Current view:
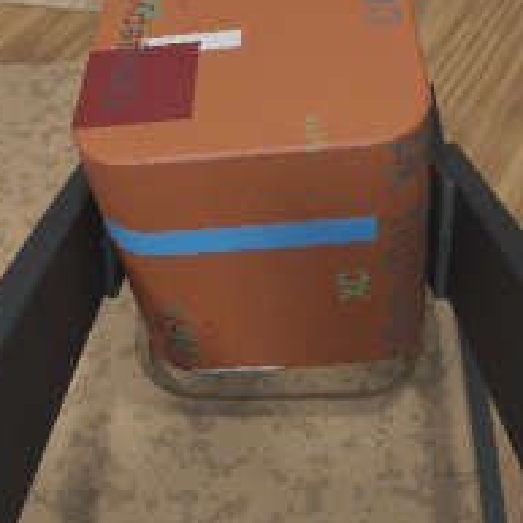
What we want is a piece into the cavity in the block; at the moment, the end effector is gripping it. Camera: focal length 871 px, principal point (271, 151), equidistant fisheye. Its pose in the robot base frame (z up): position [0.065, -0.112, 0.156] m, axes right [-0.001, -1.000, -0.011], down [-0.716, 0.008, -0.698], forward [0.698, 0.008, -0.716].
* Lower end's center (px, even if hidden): (286, 258)
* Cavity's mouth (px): (278, 278)
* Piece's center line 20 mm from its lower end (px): (270, 164)
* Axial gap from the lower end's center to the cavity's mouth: 13.7 mm
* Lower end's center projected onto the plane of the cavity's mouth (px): (286, 310)
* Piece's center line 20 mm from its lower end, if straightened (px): (286, 166)
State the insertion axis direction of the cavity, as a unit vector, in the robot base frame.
[0.00, 0.00, -1.00]
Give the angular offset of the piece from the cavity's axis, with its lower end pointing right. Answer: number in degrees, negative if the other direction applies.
6
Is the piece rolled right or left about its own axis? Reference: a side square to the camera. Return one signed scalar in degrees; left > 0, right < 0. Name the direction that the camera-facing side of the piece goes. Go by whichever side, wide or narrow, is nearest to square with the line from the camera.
7
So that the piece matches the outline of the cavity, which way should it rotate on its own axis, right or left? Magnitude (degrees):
0 degrees
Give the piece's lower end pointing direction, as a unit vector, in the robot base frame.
[-0.02, -0.10, -0.99]
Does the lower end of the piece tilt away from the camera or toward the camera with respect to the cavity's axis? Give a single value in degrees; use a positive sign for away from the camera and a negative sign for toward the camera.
-1
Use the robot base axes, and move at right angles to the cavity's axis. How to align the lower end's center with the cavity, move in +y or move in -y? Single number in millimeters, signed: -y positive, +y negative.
-1.2
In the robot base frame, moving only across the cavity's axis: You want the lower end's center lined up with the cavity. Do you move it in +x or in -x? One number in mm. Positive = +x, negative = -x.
6.3
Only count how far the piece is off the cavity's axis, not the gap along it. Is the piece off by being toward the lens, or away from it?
Toward the lens, 6.3 mm.
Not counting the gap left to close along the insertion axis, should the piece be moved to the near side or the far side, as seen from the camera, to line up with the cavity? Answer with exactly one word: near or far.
far
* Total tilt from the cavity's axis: 6 degrees
